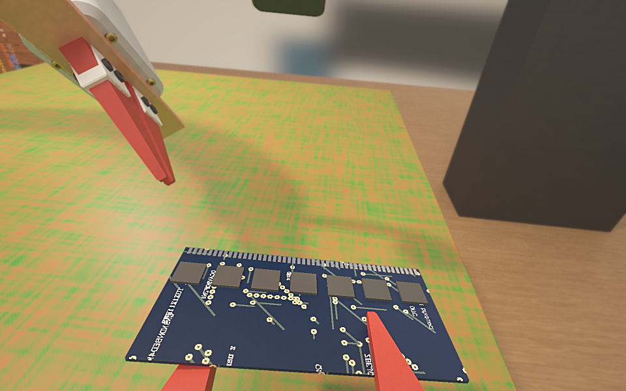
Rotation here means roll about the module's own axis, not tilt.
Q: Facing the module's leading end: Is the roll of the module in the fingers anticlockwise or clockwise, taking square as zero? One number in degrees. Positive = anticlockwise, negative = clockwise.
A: 8
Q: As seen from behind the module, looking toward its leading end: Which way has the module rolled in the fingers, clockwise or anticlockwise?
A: clockwise
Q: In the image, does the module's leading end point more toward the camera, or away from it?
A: away
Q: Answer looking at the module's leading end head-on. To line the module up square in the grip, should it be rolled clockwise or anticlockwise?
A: clockwise
